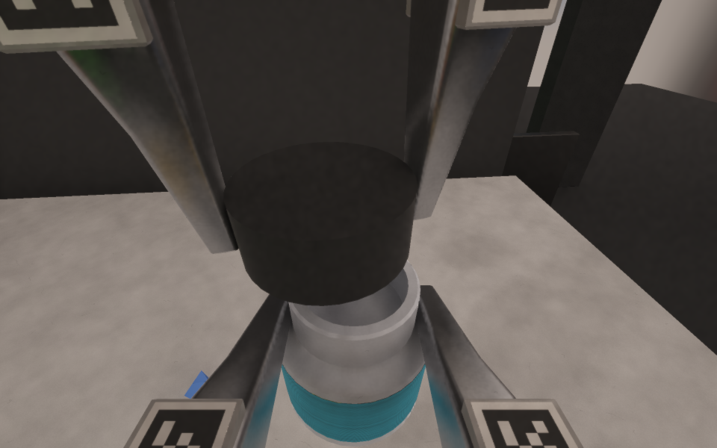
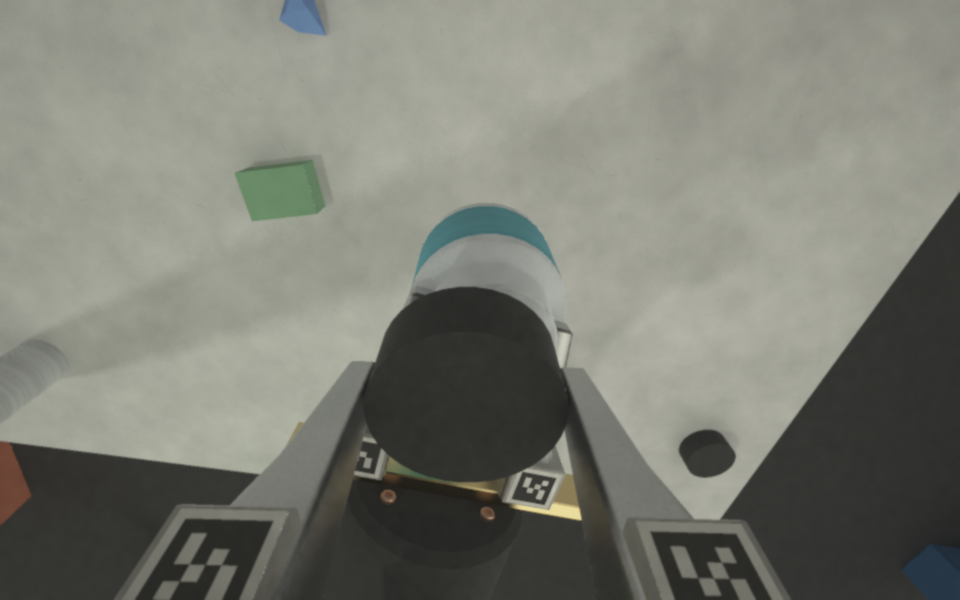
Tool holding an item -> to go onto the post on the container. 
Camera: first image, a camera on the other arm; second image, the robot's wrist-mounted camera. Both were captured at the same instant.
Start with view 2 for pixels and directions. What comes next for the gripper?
Move the item 6 mm to the right and 4 mm further from the camera. Then slide it straight on.
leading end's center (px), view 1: (327,240)
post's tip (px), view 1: (353,279)
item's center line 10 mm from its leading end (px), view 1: (324,210)
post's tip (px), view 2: (490,344)
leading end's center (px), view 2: (467,362)
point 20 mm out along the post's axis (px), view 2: (493,391)
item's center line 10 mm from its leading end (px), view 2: (467,388)
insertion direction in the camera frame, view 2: [-0.01, -0.51, 0.86]
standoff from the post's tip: 13 mm
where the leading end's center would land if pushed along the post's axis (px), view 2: (468,333)
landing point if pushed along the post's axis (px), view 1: (329,274)
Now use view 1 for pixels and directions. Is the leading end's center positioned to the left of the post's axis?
yes
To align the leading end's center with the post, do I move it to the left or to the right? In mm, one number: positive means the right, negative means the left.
7
